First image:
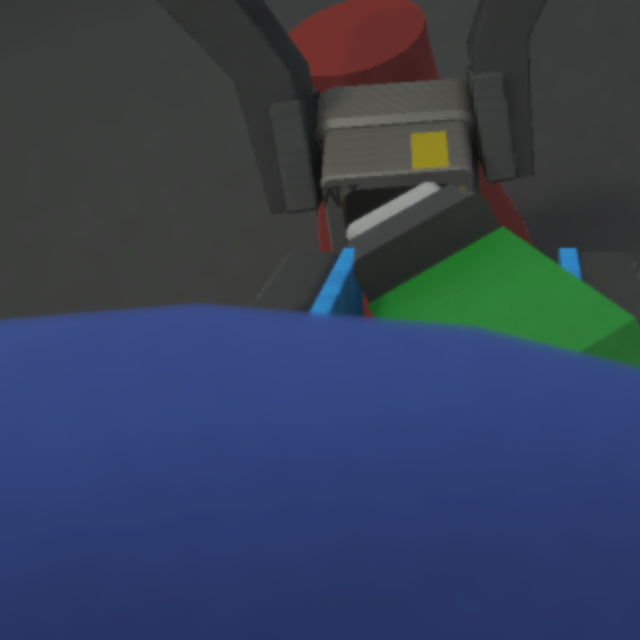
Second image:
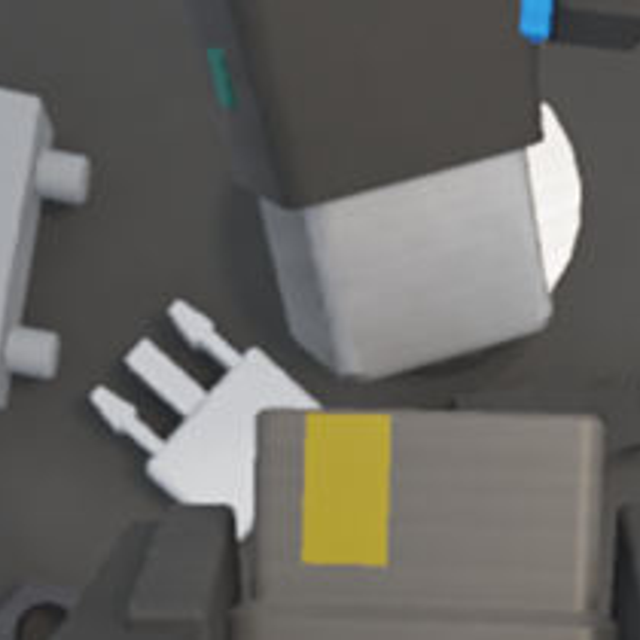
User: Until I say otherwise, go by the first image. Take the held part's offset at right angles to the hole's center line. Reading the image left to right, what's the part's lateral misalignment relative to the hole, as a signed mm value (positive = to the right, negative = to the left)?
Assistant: +1.2 mm
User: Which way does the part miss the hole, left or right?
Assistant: right
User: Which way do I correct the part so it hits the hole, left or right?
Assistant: left
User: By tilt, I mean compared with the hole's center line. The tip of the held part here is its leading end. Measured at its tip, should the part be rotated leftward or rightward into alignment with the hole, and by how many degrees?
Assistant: Rightward, 10°
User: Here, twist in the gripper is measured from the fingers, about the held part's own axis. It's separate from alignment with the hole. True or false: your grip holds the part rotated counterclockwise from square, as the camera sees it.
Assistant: True
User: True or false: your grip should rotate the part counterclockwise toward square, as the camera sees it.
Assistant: False
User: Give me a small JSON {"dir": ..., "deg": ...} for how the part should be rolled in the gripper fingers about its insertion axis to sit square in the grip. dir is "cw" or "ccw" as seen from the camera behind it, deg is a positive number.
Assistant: {"dir": "cw", "deg": 27}
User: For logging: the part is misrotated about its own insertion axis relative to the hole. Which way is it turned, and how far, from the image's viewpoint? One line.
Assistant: counterclockwise 20 degrees
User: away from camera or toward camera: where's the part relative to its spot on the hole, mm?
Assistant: toward camera, 2.5 mm
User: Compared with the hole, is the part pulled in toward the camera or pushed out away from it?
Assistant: Pulled in
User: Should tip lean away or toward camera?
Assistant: toward
